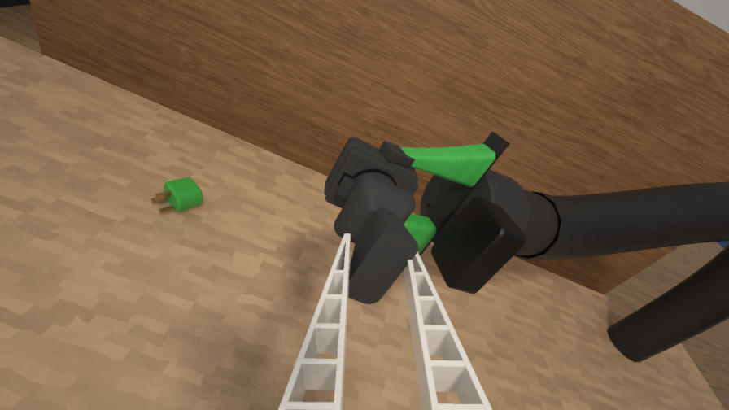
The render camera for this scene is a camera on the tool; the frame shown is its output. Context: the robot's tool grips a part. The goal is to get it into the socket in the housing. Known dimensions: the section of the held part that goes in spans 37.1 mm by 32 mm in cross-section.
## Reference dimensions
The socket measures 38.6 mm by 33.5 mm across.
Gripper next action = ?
It's lined up and straight, so guide it straight in.
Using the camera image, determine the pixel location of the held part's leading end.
(371, 194)
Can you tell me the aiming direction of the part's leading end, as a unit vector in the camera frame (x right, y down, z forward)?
[-0.03, -0.50, 0.86]
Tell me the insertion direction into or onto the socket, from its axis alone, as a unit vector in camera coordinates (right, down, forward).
[-0.03, -0.51, 0.86]
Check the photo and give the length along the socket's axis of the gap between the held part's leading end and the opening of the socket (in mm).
2 mm
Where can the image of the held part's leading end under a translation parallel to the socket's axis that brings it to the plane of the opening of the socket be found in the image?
(371, 193)
